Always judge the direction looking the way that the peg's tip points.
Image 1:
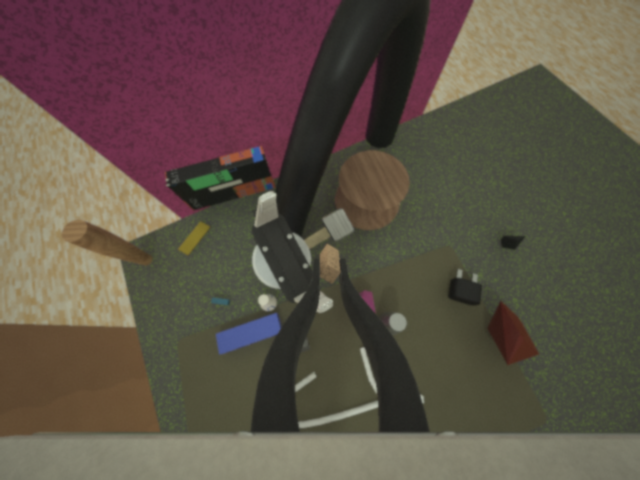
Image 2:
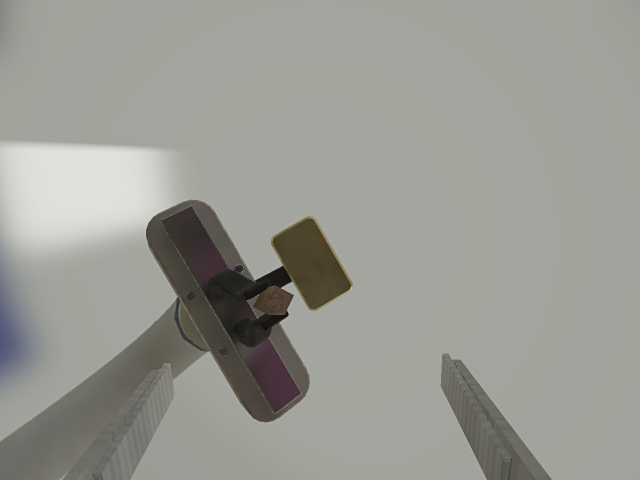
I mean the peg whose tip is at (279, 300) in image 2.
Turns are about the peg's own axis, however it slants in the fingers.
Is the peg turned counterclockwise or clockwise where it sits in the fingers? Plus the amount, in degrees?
clockwise, 31.9 degrees

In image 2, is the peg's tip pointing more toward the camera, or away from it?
toward

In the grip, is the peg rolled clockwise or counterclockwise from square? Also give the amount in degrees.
clockwise, 31.9 degrees
